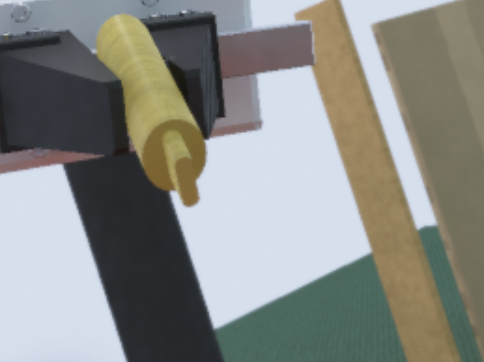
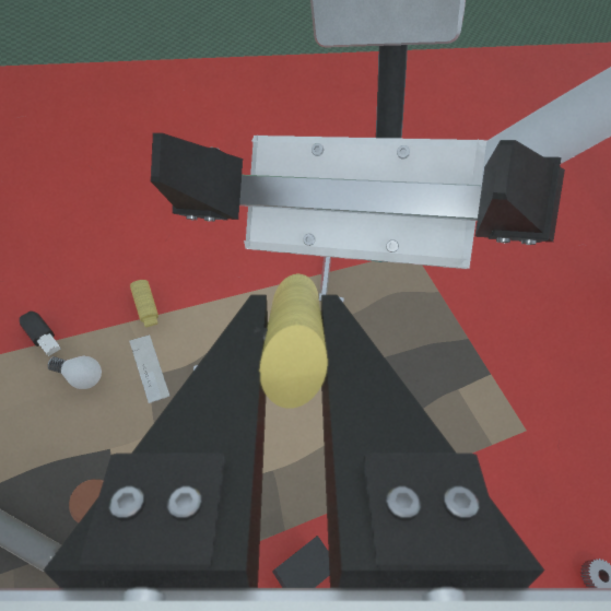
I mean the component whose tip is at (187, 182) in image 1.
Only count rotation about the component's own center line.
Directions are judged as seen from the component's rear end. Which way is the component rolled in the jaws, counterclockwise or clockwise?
Clockwise

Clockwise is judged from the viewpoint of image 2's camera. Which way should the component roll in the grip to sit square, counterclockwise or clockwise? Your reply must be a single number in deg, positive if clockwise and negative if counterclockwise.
-11

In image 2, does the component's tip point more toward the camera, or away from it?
Away

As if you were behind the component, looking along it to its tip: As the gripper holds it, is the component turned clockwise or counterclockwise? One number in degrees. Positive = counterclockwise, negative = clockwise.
-11
